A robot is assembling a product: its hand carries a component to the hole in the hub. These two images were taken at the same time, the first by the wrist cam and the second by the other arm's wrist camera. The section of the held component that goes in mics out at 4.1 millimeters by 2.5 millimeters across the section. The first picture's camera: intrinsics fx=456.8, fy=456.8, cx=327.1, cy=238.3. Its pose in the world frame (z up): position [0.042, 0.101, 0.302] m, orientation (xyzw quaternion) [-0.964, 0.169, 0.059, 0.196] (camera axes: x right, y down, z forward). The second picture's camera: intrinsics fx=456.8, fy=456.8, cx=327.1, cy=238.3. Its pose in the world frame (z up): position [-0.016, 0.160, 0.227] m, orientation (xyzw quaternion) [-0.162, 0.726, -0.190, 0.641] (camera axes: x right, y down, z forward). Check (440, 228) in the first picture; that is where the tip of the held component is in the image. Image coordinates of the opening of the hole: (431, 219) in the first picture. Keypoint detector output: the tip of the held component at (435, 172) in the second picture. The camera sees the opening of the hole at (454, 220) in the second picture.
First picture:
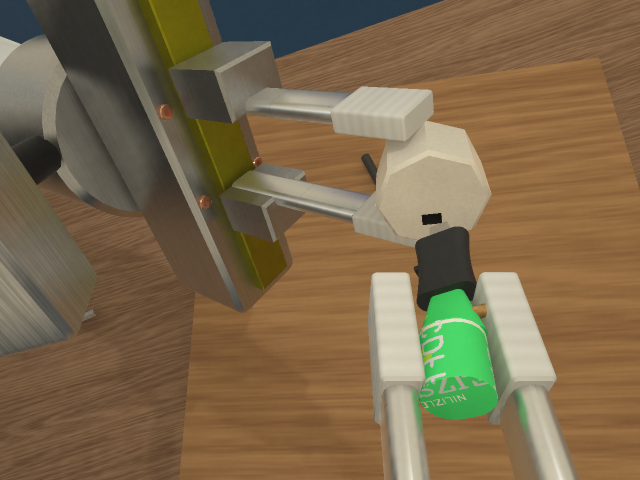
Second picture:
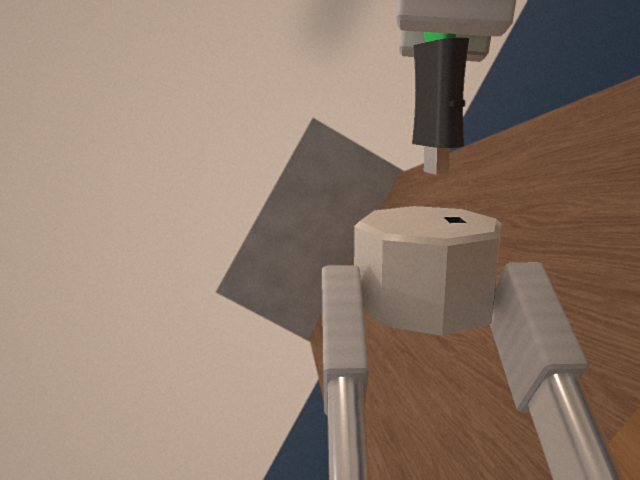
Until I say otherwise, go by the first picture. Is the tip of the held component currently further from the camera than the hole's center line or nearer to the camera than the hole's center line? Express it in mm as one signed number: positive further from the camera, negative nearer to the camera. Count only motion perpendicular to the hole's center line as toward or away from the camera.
-3.4

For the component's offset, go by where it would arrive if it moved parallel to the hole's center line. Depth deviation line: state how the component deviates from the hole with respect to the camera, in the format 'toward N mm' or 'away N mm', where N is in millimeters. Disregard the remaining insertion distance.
toward 3.4 mm

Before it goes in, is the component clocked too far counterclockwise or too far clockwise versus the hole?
counterclockwise

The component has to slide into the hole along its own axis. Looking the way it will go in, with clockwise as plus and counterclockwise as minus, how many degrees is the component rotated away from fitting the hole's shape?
-20°

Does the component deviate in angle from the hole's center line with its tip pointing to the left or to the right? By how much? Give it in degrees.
Right, 1 deg

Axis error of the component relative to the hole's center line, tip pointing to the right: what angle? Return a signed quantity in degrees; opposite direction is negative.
1

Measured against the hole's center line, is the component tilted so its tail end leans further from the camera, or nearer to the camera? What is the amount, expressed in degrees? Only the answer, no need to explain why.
Nearer, 2 deg

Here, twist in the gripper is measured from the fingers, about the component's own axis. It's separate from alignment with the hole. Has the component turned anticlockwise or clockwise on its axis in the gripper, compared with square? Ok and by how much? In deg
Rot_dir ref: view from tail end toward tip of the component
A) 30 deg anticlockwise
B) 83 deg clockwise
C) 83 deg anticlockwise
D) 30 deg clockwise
A
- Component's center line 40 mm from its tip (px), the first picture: (456, 384)
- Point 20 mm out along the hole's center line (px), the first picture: (439, 276)
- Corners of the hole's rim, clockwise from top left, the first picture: (421, 214), (441, 212), (442, 223), (422, 225)
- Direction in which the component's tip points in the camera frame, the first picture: [0.13, -0.60, 0.79]
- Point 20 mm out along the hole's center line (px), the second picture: (462, 103)
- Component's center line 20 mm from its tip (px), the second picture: (439, 50)
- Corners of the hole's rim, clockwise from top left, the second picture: (442, 217), (459, 217), (467, 222), (449, 223)
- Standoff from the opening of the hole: 8.4 mm
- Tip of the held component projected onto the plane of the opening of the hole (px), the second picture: (433, 218)
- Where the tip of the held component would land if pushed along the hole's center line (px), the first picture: (437, 206)
